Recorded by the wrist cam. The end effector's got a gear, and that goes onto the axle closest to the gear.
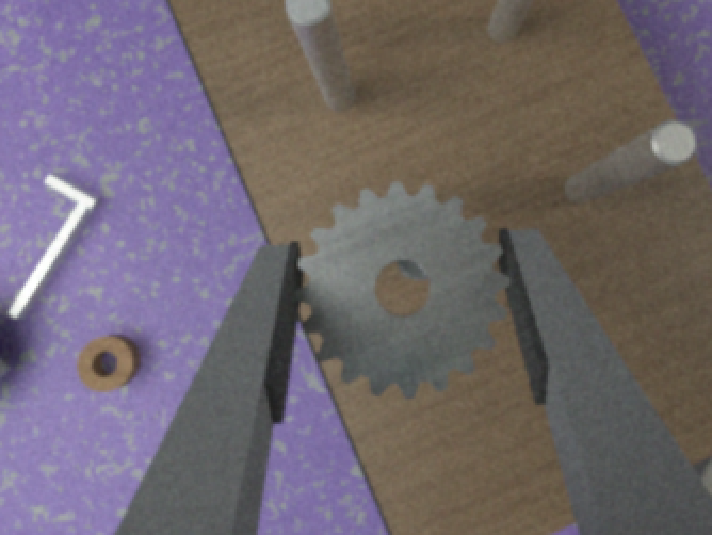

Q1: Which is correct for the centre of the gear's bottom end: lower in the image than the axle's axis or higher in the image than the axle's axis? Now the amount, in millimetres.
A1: 4.3 mm lower
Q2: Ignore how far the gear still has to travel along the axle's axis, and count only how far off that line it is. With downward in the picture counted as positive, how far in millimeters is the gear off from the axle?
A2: +4.3 mm
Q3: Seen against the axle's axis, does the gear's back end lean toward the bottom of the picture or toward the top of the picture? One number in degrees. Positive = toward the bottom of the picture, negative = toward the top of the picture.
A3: 0.0
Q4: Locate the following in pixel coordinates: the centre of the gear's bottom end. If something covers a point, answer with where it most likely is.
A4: (402, 287)
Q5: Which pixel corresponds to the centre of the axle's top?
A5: (420, 256)
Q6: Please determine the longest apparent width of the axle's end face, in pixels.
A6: 40
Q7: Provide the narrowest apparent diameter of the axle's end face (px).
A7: 40
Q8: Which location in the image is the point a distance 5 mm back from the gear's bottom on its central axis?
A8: (402, 287)
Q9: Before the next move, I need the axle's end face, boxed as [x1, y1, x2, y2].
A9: [400, 236, 440, 276]
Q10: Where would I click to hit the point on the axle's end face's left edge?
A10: (400, 256)
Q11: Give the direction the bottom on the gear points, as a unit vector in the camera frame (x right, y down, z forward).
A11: [-0.03, 0.14, 0.99]
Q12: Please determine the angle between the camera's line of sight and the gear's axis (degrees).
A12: 0.9
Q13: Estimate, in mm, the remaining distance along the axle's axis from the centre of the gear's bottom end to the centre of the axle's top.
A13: Hard to tell when looking along the axis: about 1 to 12 mm. A side view would help.
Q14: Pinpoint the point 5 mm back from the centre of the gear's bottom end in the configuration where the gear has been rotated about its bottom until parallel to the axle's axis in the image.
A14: (402, 287)
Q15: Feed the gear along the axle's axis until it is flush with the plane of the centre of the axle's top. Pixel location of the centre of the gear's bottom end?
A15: (402, 286)
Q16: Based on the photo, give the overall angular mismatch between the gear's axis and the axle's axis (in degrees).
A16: 0.0
